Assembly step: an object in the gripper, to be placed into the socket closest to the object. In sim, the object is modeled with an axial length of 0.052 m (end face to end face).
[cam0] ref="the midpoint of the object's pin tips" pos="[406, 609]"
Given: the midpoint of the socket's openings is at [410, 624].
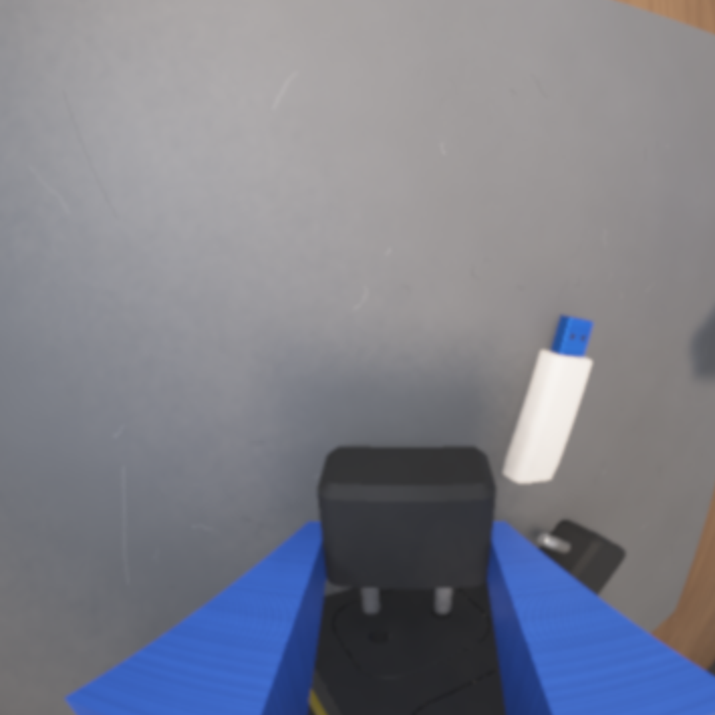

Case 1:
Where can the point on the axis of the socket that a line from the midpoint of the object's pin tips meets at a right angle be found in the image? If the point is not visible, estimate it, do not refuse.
[410, 617]
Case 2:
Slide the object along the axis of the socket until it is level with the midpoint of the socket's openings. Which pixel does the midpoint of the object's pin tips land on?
[406, 617]
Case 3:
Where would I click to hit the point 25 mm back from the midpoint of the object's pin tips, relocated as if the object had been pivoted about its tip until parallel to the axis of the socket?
[406, 548]
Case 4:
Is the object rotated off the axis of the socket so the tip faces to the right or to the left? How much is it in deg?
0°
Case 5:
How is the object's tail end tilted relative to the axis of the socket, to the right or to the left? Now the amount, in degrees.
0°
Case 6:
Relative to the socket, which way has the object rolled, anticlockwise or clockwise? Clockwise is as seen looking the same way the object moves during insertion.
clockwise
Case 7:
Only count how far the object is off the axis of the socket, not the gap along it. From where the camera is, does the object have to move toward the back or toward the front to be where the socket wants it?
front
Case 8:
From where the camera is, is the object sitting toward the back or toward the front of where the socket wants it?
back
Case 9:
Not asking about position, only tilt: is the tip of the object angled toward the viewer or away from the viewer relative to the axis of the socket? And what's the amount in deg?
0°
